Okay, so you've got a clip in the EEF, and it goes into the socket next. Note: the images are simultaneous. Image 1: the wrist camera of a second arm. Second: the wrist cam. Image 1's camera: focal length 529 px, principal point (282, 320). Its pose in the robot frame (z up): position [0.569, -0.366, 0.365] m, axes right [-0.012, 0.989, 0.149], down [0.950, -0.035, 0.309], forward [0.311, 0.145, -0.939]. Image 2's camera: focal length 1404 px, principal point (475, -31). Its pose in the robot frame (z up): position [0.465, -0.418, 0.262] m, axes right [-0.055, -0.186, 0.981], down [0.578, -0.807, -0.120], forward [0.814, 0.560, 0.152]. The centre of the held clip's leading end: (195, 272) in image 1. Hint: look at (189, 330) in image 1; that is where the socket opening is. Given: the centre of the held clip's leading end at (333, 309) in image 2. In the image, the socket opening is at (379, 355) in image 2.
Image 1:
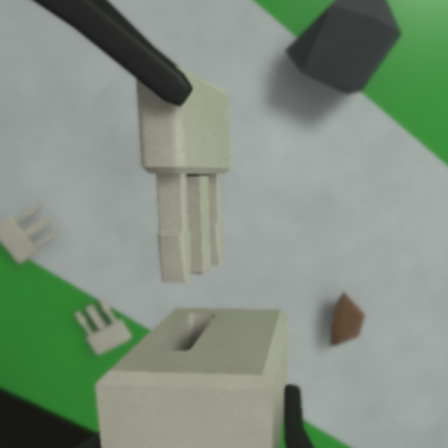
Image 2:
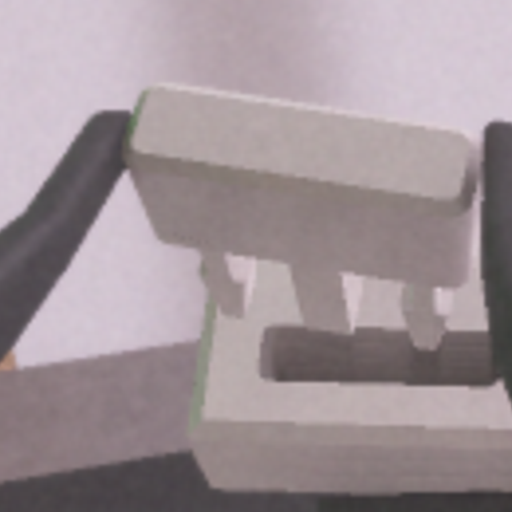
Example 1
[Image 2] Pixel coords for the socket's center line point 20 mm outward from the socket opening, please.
(369, 277)
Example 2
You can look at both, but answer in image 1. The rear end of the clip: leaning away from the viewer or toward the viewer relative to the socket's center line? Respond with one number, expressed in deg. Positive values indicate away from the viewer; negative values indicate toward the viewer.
0
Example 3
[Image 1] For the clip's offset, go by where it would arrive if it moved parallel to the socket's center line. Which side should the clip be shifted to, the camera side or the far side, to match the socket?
The camera side, 3.7 mm.
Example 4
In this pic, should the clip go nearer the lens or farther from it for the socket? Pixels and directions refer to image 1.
Nearer
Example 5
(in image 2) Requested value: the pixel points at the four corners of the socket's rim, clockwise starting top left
(263, 324), (500, 331), (499, 387), (256, 380)
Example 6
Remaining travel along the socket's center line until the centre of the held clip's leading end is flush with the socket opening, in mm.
10.3 mm
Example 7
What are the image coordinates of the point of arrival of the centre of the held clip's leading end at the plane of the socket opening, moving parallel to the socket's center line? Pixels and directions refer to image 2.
(341, 347)
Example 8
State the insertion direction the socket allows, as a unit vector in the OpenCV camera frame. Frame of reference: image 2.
[-0.01, 0.57, 0.82]
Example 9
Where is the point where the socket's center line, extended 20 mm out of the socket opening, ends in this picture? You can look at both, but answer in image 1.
(184, 221)
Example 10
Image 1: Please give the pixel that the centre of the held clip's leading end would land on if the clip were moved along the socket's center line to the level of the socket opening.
(197, 324)
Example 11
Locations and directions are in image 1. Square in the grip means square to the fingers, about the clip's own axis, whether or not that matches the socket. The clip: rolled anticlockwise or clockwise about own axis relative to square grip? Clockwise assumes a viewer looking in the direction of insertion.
clockwise
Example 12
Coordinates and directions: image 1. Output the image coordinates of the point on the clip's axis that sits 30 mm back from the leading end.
(188, 102)
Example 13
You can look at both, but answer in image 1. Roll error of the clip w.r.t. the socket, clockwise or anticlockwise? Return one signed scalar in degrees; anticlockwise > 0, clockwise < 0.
-8
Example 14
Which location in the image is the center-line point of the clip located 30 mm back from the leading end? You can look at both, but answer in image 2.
(305, 163)
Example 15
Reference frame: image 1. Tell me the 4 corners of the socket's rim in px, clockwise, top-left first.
(189, 313), (216, 314), (189, 351), (155, 350)
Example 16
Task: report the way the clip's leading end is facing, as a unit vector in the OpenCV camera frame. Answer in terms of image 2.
[-0.01, 0.57, 0.82]
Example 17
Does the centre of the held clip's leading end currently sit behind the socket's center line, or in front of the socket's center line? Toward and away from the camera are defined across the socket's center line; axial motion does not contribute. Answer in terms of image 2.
behind
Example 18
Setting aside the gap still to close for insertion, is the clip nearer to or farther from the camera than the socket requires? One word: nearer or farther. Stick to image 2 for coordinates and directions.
farther
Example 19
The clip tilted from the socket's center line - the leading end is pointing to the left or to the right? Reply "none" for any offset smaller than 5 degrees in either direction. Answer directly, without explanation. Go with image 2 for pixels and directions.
none
